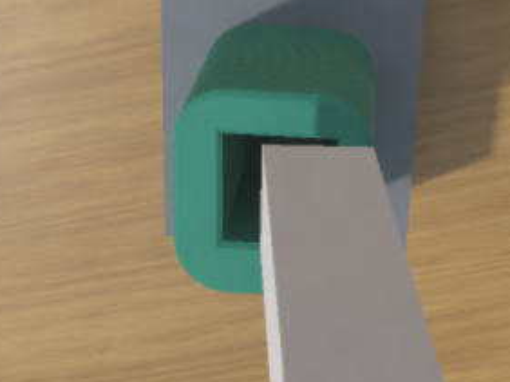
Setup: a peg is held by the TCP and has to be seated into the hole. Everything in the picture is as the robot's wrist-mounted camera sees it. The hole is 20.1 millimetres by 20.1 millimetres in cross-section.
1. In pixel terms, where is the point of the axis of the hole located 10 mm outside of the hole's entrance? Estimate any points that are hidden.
(274, 213)
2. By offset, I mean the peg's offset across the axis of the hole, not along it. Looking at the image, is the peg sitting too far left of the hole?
No
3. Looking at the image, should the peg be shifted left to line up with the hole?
Yes
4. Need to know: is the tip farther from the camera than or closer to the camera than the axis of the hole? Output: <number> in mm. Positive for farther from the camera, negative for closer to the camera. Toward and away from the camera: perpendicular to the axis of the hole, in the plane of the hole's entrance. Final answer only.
-5.2
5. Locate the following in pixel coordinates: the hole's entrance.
(278, 193)
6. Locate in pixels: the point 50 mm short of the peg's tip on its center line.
(339, 334)
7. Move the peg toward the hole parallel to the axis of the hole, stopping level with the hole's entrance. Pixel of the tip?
(320, 172)
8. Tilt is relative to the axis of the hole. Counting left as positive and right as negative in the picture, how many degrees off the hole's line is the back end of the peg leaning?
-6.6°
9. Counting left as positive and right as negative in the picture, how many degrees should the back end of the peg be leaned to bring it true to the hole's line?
6.6°
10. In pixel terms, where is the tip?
(316, 198)
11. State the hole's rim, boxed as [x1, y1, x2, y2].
[221, 134, 338, 249]
